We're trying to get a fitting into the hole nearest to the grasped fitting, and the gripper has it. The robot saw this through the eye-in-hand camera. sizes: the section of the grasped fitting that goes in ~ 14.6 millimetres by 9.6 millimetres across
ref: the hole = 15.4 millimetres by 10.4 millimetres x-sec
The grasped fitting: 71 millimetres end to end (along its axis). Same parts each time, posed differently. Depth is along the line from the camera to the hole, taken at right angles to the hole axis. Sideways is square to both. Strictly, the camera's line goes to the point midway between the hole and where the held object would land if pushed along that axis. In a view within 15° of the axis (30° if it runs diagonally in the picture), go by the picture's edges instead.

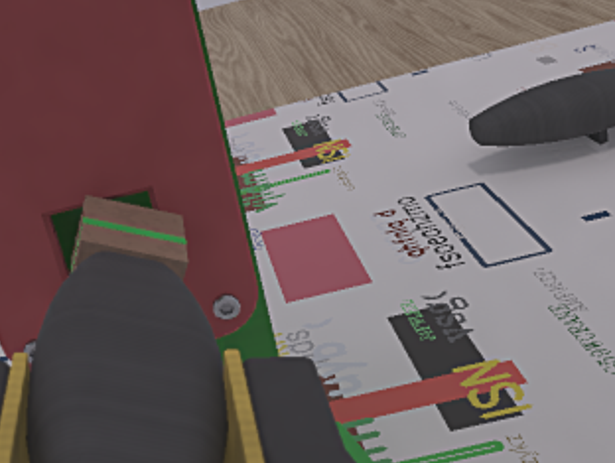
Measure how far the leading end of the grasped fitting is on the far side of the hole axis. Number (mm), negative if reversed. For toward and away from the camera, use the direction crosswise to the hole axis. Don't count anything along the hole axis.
-0.7

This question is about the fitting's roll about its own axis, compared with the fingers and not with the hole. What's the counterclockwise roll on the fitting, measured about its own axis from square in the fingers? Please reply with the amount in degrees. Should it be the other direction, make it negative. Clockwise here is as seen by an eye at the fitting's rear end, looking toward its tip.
-14
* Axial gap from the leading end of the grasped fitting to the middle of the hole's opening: 0.3 mm

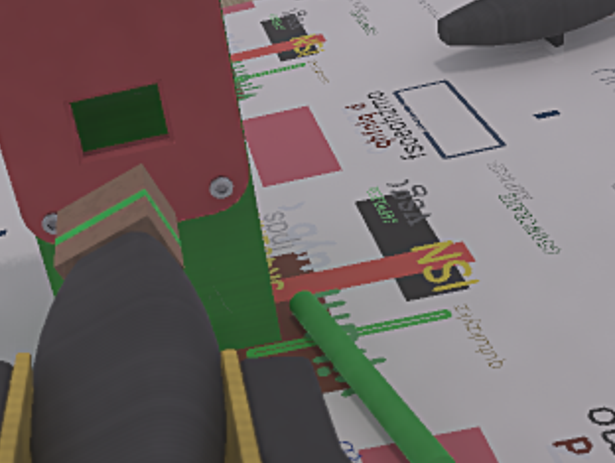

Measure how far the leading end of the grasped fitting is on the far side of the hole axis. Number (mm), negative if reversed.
2.4

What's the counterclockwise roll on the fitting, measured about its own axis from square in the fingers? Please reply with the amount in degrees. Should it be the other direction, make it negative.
31
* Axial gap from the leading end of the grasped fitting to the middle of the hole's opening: 28.0 mm

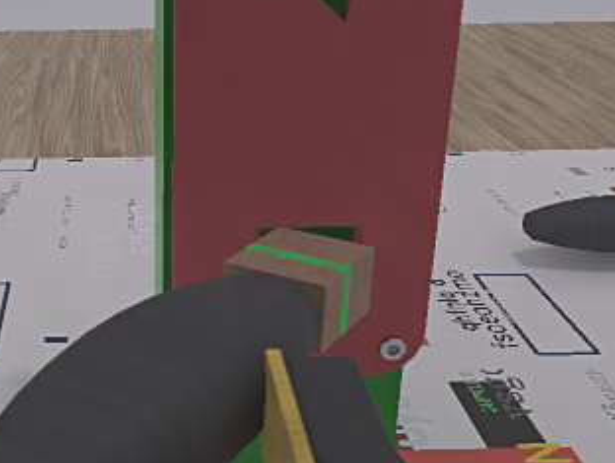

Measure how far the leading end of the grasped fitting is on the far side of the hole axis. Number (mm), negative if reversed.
-4.9

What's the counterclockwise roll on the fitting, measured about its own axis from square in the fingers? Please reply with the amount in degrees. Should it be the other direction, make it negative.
-1
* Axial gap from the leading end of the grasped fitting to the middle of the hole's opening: 14.7 mm

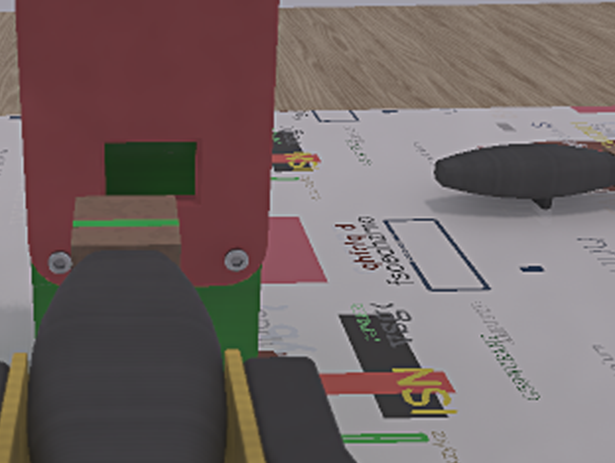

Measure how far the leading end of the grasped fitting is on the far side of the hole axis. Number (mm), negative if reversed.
0.5

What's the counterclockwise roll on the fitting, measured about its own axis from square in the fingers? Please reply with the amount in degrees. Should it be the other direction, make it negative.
0
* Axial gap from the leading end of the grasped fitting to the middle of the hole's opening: 20.7 mm

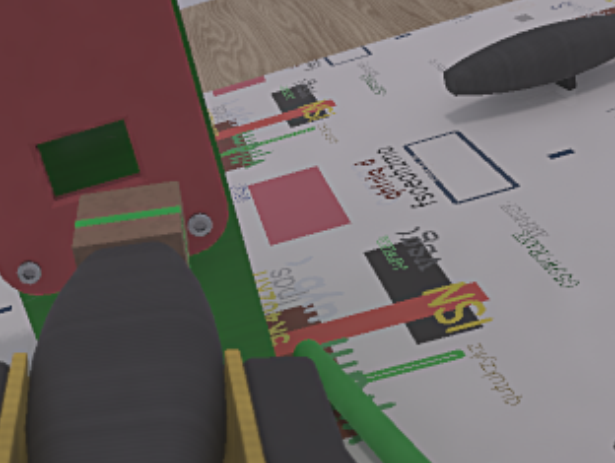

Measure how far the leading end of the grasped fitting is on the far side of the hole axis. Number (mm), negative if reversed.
1.5

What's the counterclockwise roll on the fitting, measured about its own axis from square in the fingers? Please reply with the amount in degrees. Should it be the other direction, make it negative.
9
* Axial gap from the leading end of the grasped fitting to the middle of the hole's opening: 20.0 mm

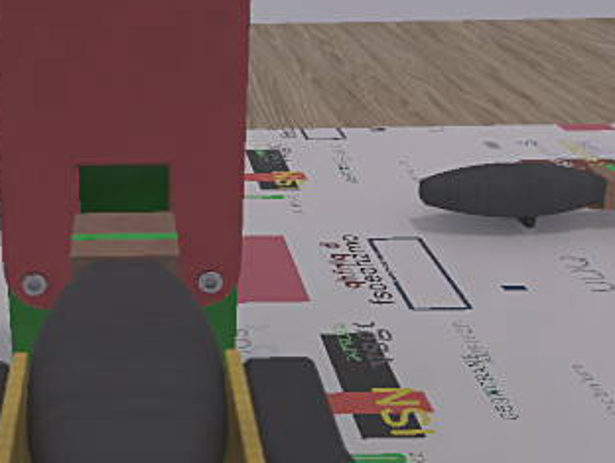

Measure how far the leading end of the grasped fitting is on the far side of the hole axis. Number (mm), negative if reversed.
0.0

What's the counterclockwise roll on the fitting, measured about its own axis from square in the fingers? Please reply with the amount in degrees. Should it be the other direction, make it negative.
0
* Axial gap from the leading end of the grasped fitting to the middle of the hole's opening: 20.0 mm

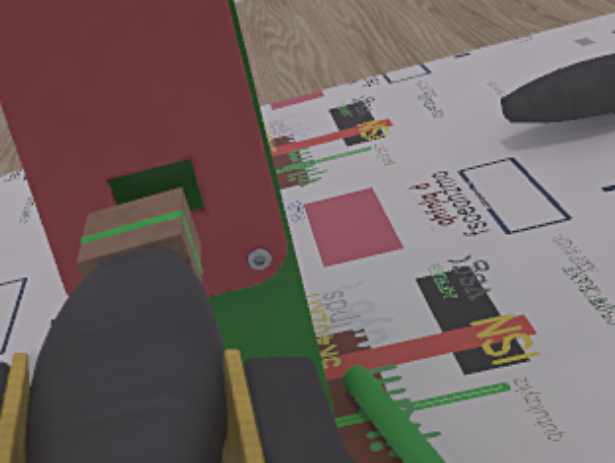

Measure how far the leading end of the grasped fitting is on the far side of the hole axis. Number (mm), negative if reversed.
-5.6

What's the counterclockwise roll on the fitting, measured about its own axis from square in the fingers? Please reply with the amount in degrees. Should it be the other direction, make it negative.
18
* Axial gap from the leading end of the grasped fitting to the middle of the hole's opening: 27.5 mm
